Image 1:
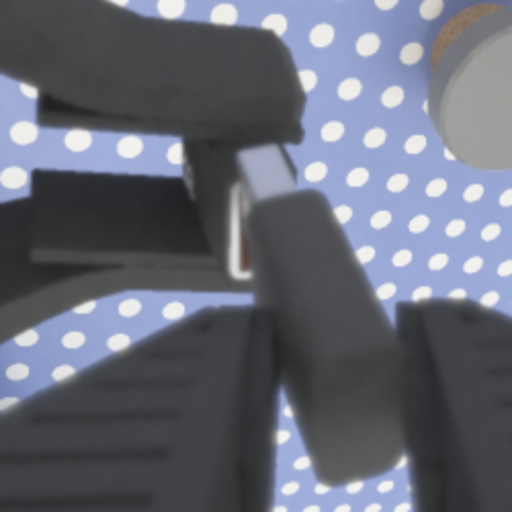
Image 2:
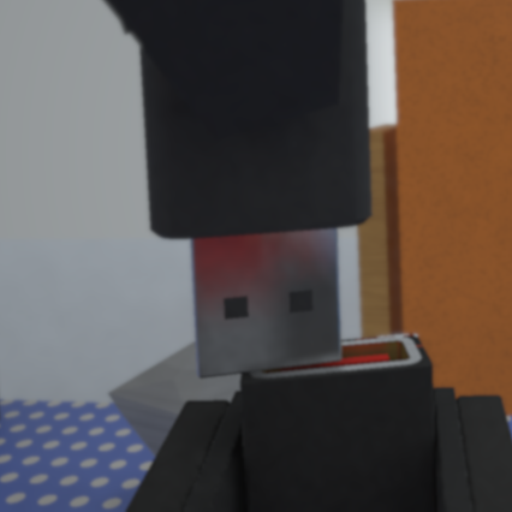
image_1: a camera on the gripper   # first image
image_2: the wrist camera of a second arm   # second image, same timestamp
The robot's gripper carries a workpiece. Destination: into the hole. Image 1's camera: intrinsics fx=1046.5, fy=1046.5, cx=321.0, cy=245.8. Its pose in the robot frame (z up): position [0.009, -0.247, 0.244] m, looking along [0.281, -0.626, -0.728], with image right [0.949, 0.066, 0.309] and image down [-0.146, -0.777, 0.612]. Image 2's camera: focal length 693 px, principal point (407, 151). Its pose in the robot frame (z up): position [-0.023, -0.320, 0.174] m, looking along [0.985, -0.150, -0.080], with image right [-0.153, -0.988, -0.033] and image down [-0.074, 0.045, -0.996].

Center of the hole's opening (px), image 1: (260, 228)
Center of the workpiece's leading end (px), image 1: (259, 190)
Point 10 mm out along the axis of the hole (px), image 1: (285, 282)
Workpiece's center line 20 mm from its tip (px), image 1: (311, 307)
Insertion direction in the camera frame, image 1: [-0.32, -0.61, 0.72]
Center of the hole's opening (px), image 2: (335, 356)
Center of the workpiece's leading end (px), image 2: (270, 360)
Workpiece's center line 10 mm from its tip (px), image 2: (265, 247)
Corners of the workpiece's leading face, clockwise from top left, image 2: (199, 359), (335, 343), (343, 362), (196, 380)
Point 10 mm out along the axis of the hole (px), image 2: (330, 244)
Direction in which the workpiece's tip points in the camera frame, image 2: [0.02, 1.00, 0.09]
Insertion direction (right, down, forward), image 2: [0.03, 1.00, 0.07]
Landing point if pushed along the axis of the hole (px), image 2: (270, 363)
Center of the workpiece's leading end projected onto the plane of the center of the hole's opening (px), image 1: (259, 189)
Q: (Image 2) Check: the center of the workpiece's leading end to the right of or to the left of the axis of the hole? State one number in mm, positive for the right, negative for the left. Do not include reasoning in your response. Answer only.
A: -5.7
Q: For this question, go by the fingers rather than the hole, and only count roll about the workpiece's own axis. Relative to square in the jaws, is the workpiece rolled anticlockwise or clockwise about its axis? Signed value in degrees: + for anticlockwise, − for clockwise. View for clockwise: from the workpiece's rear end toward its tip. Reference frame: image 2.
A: 0
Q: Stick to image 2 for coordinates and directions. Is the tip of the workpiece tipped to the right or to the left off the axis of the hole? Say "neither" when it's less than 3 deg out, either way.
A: neither
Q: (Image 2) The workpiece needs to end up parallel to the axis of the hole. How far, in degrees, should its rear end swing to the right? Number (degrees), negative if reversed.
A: 0
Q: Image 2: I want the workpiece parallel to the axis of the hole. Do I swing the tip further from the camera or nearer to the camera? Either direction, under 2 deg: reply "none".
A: none
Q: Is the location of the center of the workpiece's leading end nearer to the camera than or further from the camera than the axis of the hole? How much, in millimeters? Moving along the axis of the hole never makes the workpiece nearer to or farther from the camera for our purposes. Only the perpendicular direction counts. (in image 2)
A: 0.2 mm nearer
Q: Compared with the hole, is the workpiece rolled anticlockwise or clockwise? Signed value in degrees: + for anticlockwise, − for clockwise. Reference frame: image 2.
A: 5
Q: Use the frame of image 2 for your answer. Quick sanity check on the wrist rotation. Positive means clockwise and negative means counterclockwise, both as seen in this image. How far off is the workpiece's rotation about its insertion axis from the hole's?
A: -5°
